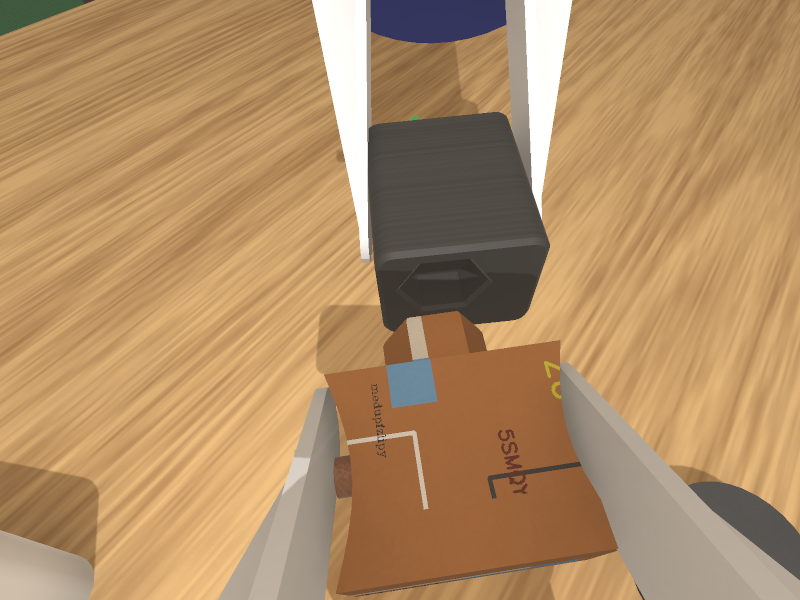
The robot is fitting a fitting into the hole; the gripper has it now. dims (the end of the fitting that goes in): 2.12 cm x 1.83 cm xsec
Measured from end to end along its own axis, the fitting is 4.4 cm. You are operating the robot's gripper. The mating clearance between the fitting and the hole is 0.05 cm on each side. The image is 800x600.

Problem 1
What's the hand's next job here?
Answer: Tilt the fitting's rear end 2° to the left, pivoting on its tip. Move the fitting 4 mm to the right and 10 mm further from the camera. Then push it straight in.
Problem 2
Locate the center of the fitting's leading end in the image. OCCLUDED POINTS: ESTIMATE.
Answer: [432, 335]
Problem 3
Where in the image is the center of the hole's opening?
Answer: [444, 287]
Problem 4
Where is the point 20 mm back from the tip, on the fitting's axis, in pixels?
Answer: [450, 427]
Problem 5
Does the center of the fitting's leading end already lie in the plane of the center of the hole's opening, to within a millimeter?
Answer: no
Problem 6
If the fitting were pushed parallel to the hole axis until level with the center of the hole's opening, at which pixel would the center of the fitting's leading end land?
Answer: [422, 266]
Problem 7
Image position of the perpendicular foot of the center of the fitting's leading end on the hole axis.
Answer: [455, 352]
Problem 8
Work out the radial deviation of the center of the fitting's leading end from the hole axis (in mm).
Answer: 11
